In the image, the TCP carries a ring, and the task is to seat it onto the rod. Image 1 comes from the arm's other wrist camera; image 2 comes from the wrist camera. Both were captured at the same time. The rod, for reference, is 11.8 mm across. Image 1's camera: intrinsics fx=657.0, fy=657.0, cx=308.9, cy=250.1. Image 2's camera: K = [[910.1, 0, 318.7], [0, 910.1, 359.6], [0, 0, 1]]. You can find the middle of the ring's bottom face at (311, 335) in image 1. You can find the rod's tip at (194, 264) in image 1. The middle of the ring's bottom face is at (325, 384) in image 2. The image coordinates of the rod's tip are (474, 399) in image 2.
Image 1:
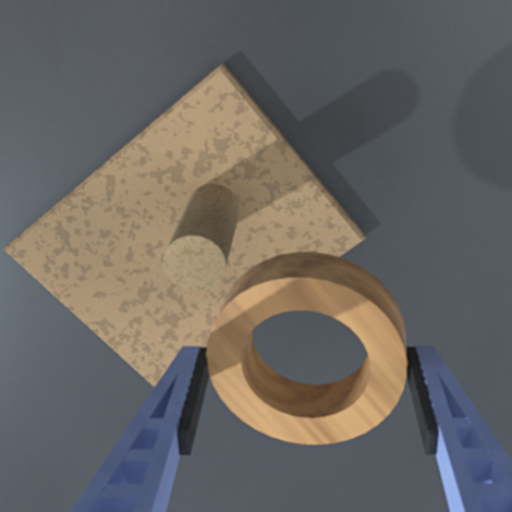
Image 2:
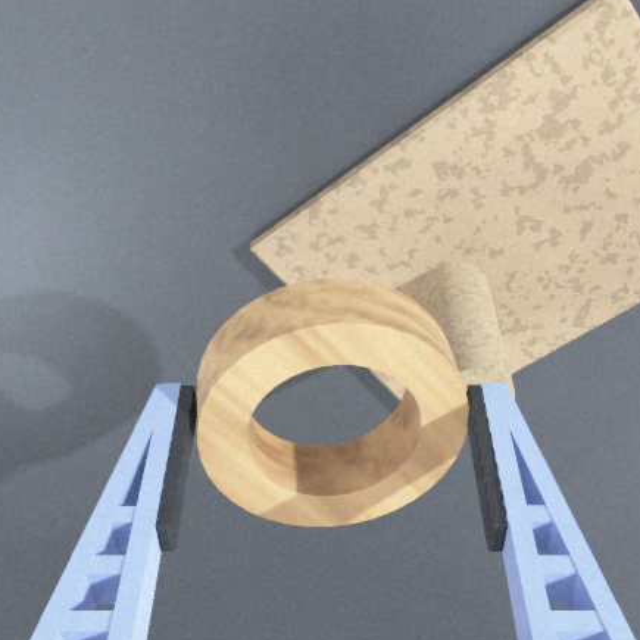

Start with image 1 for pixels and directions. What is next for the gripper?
Swing the ring's back end 7 degrees to the right, pivoting on its leading end. Shift the ring 23.4 mm to the left and 6.4 mm toward the viewer. Then slide it straight on.
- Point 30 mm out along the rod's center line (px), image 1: (163, 355)
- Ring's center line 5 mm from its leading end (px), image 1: (308, 350)
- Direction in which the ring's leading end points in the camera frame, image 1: [0.11, -0.43, 0.89]
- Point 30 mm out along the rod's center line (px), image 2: (505, 561)
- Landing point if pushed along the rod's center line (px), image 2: (325, 345)
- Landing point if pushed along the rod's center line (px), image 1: (311, 310)
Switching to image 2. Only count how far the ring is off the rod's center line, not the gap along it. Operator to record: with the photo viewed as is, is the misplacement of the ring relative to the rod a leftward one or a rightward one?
Leftward
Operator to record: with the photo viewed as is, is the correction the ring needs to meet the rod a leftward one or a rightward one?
Rightward
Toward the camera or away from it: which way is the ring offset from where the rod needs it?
Toward
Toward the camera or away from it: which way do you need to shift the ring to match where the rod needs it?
Away
